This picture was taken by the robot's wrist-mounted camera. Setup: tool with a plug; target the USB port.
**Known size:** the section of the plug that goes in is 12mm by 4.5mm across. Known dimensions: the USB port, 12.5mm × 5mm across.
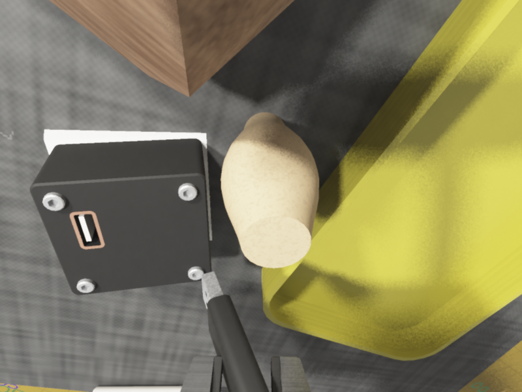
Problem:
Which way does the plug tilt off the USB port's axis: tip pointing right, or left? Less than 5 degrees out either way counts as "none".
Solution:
left
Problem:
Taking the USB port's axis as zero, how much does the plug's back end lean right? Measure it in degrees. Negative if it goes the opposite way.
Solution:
11
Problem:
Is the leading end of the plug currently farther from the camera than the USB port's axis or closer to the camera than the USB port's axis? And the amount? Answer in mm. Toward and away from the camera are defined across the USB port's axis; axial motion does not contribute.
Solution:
farther, 14.5 mm
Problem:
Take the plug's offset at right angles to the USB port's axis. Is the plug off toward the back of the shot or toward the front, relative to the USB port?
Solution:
Toward the back
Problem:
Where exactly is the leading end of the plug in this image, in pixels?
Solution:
(208, 284)
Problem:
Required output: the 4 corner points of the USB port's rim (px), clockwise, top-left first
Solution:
(73, 215), (91, 213), (101, 245), (84, 246)
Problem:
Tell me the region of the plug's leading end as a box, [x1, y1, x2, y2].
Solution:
[200, 270, 215, 298]
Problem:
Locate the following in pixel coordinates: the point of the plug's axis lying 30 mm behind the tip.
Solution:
(238, 365)
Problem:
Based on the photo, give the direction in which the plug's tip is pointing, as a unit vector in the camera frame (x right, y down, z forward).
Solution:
[-0.38, -0.55, 0.74]
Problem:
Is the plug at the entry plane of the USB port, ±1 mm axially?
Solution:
no
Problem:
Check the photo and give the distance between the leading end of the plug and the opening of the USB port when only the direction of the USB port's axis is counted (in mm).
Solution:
7.6 mm
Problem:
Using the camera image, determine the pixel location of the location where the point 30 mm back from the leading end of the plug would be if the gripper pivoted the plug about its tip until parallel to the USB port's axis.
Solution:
(216, 371)
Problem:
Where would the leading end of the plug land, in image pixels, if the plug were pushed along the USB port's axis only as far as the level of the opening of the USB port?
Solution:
(207, 267)
